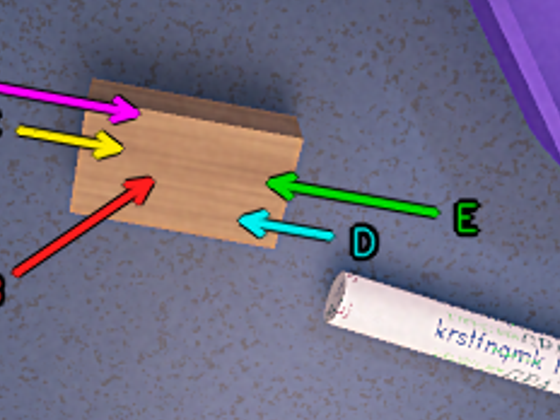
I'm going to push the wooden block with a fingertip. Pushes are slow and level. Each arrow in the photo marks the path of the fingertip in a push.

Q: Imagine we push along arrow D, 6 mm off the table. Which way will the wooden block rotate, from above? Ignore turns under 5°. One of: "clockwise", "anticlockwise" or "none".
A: clockwise
